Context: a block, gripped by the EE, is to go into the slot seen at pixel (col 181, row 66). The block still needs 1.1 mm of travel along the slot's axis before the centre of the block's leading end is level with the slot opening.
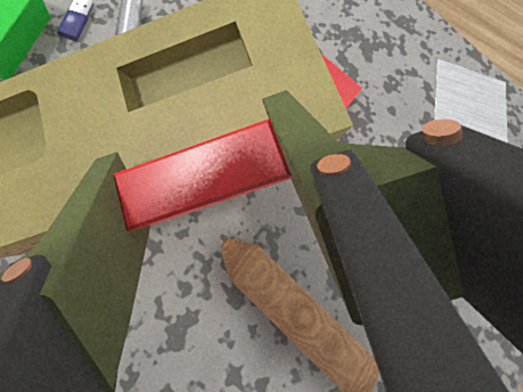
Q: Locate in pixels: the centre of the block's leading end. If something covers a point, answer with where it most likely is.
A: [215, 178]
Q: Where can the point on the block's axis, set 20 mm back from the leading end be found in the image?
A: [201, 175]
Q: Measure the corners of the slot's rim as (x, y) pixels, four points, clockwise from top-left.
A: [116, 67], [235, 20], [252, 65], [127, 112]
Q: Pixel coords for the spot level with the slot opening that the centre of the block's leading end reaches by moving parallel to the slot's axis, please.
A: [216, 178]
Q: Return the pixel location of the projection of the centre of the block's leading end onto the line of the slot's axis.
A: [180, 65]
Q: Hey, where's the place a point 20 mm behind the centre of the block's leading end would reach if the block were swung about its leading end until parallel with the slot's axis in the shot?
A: [201, 175]
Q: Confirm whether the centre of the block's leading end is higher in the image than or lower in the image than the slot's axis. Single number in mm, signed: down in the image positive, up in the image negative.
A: +36
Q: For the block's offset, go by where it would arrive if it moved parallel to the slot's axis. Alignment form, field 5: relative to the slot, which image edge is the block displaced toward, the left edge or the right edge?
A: Right edge
